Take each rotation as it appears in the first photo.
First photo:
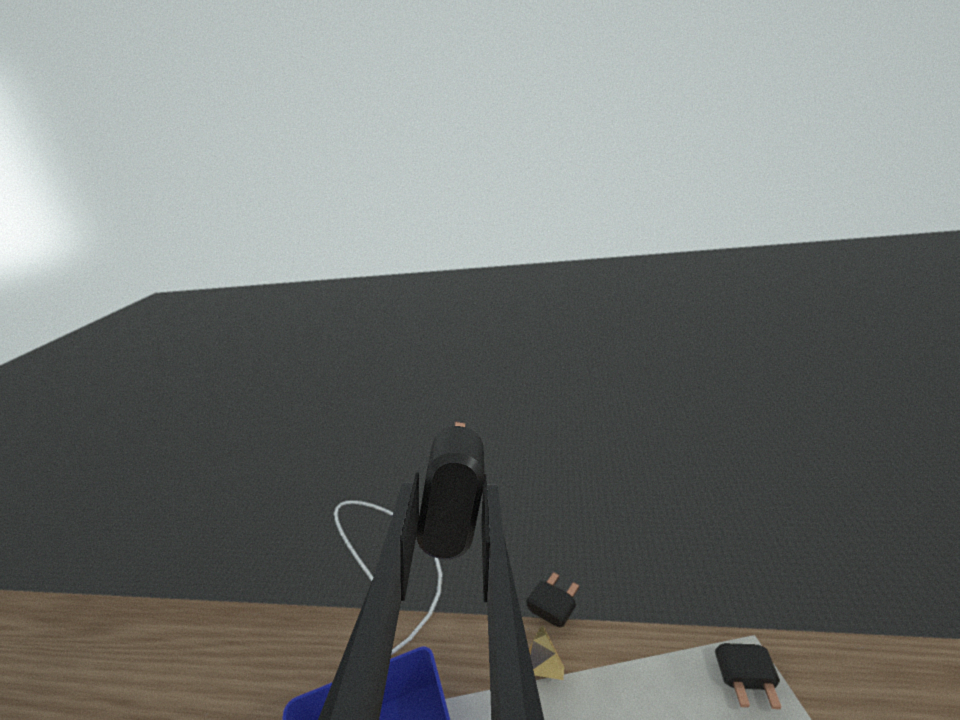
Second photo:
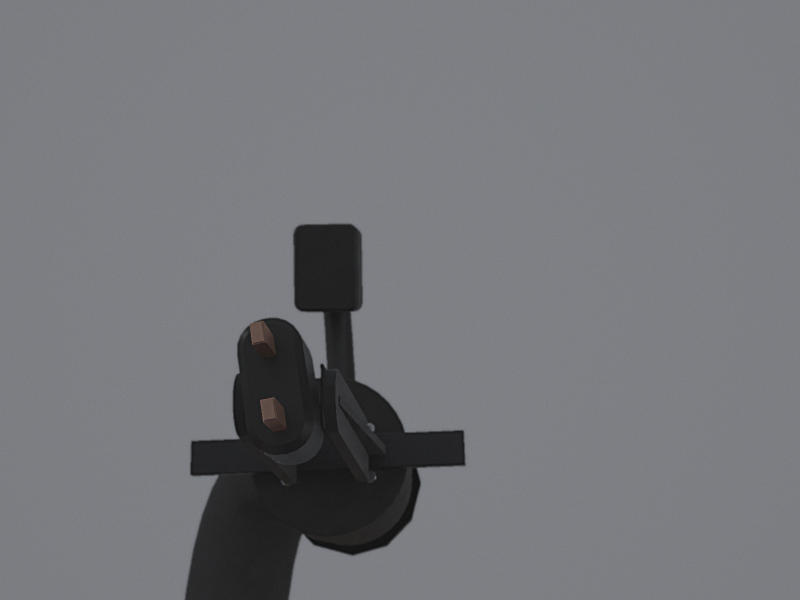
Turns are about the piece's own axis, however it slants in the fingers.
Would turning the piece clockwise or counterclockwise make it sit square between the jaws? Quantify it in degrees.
8° counterclockwise
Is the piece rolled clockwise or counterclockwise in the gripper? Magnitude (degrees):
8° clockwise
